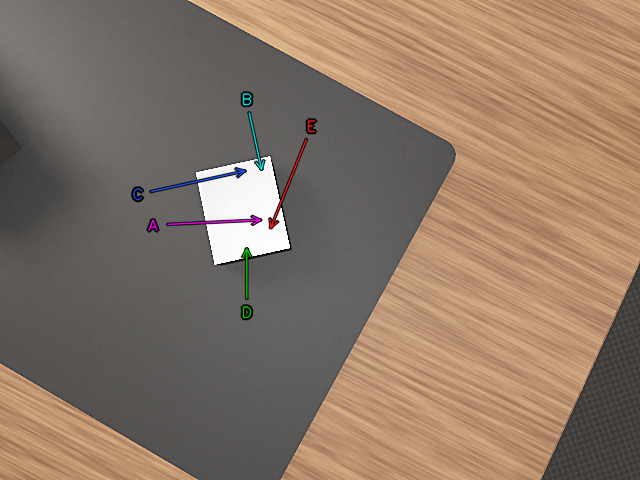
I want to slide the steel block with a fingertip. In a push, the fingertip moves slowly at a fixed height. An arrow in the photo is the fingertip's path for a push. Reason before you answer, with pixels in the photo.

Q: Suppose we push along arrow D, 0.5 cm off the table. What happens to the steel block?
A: Center of mass: (245, 212)
Path: (246, 298) to (246, 248)
The line of the push goes through the center of mass.
That leaves almost no lever to turn it.
Answer: It slides along with almost no turn.
